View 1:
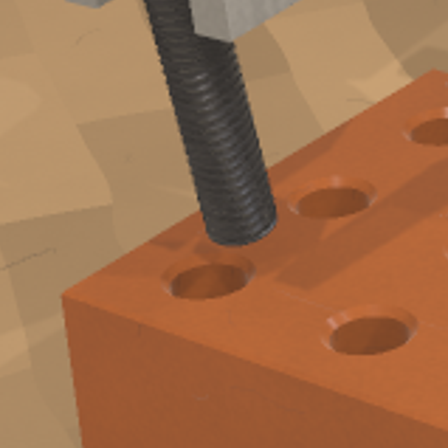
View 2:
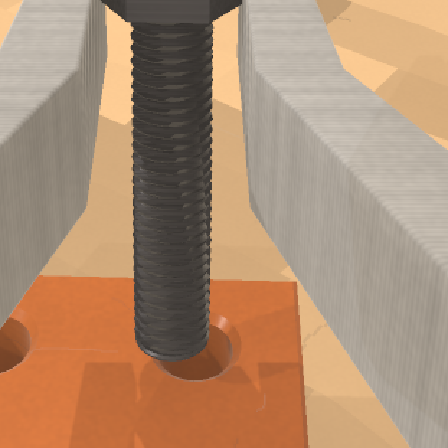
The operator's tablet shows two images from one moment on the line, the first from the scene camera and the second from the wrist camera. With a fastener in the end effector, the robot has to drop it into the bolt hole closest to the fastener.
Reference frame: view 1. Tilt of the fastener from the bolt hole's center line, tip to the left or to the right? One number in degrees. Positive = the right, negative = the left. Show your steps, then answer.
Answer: Tip at (243, 225)
20 mm back along its center line: (202, 72)
If it were straight, that would be at (224, 58)
The difference has a component of 23.0 px to the left
At about 9.72 px/mm, that's 23.0 / 9.72 = 2.4 mm
Its tail end leans asin(2.4 / 20) = 7° that way, so its tip points to the right
=> 7
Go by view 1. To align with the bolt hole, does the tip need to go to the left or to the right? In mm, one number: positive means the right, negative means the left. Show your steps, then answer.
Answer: Tip at (243, 225), bolt hole at (208, 275)
Gap along the axis ≈ 4.9 mm
Pushed straight in, it lands at (247, 266)
Its miss has a component of 40.3 px to the right
Scale that way ≈ 9.4 px/mm
Offset = 40.3 / 9.4 = 4.3 mm
=> -4.3
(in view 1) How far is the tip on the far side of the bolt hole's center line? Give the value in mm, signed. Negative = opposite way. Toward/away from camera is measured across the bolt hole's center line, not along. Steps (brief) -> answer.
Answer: View 1: tip at (243, 225), bolt hole at (208, 275)
View 2: tip at (172, 338), bolt hole at (194, 344)
Let g be the gap along the axis, d the offset away from view 1's camera, and s the offset to the right in view 1
s ≈ 4.3 mm
In view 1 it looks 4.8 mm out along the axis: 0.88 g + 0.48 d = 4.8
In view 2 it looks 0.6 mm out along the axis: 0.67 g - 0.53 d - 0.52 s = 0.6
Solving: g = 5.0 mm, d = 0.9 mm
=> 0.9
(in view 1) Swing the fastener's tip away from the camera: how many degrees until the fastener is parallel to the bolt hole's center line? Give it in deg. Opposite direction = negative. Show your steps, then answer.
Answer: If it were straight, the fastener would be seen about 62° from end-on
It's seen about 56° from end-on
Its tail end leans 62 - 56 = 6° nearer to the camera, so its tip points further from the camera
=> -6
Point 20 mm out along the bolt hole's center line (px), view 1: (188, 109)
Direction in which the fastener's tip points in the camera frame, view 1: [0.12, 0.85, 0.51]
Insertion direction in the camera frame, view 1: [0.03, 0.92, 0.38]
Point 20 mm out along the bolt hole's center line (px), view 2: (195, 205)
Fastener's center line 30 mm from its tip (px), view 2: (172, 79)
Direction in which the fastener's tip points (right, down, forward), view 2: [0.00, 0.93, 0.37]
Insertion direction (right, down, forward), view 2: [0.00, 0.85, 0.52]
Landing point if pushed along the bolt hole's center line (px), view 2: (172, 370)
